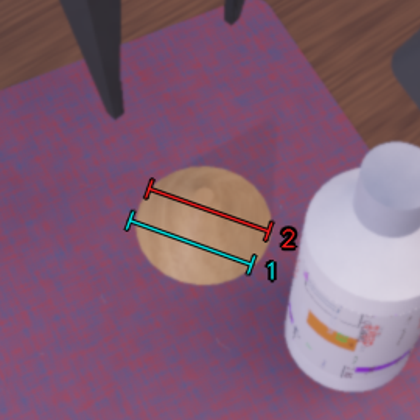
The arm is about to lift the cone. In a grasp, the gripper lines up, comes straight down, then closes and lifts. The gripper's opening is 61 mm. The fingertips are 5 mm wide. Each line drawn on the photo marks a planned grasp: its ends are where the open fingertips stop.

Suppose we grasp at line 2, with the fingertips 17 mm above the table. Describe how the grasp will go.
It slips out of the fingers as they lift.
